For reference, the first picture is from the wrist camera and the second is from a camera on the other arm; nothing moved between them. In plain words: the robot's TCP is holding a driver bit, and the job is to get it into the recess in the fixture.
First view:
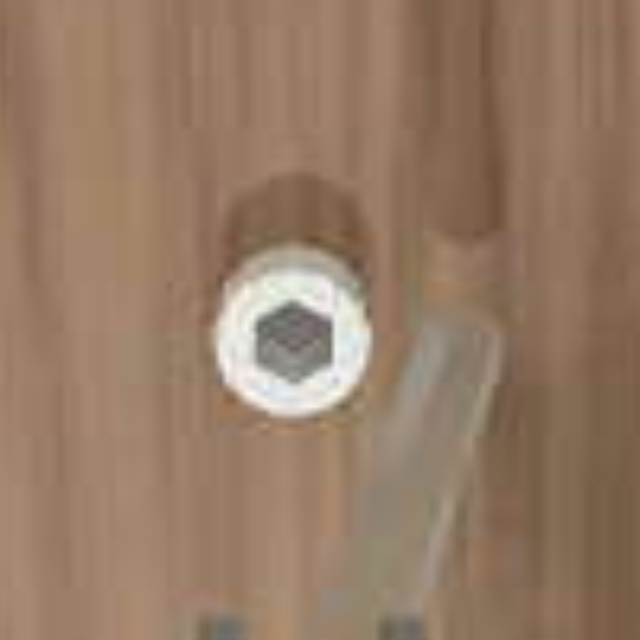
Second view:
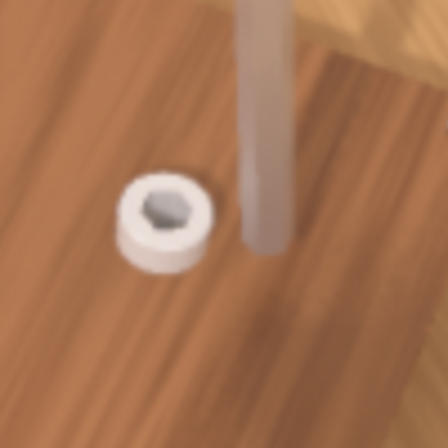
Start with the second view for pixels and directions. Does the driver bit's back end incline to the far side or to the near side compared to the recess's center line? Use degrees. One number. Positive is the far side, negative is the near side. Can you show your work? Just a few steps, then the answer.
If it were straight, the driver bit would be seen about 35° from end-on
It's seen about 37° from end-on
Its back end leans 37 - 35 = 2° to the far side, so its tip points to the near side
So: 2
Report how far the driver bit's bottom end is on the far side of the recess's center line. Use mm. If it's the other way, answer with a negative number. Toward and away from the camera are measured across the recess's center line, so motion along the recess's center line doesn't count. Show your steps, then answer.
The second view: tip at (267, 239), recess at (166, 210)
The first view: tip at (465, 339), recess at (292, 342)
Let g be the gap along the axis, d the offset away from the second view's camera, and s the offset to the right in the second view
s ≈ 13.1 mm
In the second view it looks -1.2 mm out along the axis: 0.58 g + 0.82 d - 0.03 s = -1.2
In the first view it looks -0.4 mm out along the axis: 0.31 g - 0.93 d - 0.21 s = -0.4
Solving: g = 1.5 mm, d = -2.0 mm
So: -2.0
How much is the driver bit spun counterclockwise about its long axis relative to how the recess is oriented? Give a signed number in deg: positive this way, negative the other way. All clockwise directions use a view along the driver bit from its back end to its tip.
-1
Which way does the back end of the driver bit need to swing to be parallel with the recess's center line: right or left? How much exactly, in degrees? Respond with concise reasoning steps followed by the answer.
Tip at (267, 239)
30 mm back along its center line: (265, 81)
If it were straight, that would be at (306, 93)
The difference has a component of 42.7 px left
At about 8.83 px/mm, that's 42.7 / 8.83 = 4.8 mm
Its back end leans asin(4.8 / 30) = 9° that way, so its tip points right
So: Right, 9°
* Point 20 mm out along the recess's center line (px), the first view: (291, 431)
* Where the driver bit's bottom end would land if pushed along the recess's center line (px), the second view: (266, 245)
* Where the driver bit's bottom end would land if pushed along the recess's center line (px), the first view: (464, 333)
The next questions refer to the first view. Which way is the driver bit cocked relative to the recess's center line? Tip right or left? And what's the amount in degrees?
Right, 9°
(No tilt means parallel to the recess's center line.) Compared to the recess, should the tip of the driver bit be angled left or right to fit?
Left.
